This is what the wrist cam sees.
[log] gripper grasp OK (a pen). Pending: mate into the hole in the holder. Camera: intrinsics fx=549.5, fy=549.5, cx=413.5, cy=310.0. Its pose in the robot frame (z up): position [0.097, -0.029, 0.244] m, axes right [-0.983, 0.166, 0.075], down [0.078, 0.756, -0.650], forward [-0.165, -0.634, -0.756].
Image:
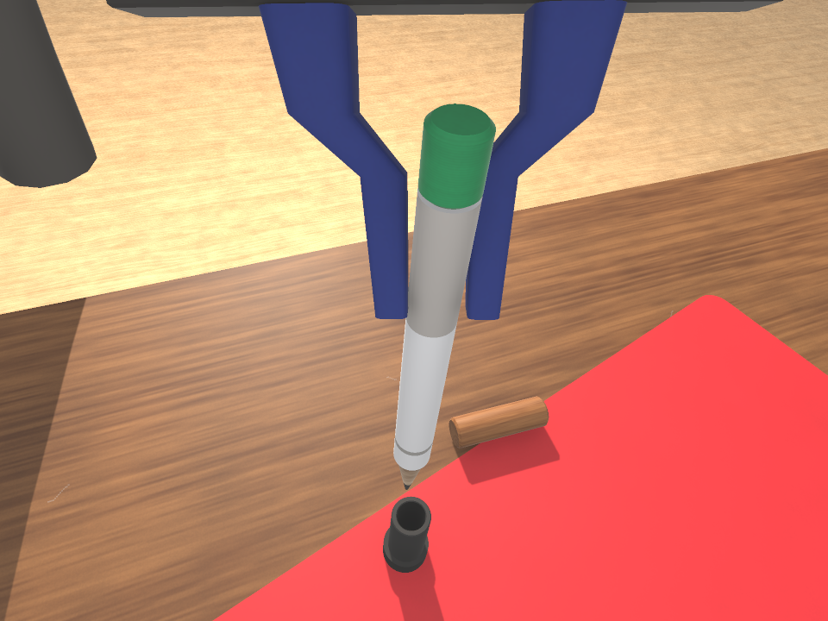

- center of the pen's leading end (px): (406, 488)
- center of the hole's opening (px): (411, 515)
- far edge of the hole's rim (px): (413, 501)
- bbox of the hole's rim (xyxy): [396, 501, 425, 530]
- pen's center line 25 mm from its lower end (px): (411, 453)
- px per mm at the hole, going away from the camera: 2.5
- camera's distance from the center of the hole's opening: 23.0 cm
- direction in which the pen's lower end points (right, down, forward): [-0.07, 0.65, 0.75]
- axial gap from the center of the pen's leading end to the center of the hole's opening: 42.4 mm
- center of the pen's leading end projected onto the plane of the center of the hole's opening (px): (399, 533)
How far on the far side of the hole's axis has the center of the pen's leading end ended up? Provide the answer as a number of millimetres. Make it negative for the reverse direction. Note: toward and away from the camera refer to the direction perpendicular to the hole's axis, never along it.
-7.5
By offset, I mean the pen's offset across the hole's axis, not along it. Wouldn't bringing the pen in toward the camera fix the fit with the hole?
No
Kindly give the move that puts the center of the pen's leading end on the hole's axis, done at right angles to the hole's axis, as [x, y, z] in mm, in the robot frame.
[-5.6, -5.9, 0.0]
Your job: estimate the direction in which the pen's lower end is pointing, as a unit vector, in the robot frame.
[0.00, 0.00, -1.00]
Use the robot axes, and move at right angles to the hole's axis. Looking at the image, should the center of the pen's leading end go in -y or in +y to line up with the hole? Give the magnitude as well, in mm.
5.9 mm -y
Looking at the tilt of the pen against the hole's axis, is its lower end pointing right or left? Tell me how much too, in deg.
0°
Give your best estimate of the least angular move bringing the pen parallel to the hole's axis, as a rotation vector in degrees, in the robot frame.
[0, 0, 0]
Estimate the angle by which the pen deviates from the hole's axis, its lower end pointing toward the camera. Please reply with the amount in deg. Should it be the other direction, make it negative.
0
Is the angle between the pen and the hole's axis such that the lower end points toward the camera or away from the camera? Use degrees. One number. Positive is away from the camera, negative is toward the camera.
0
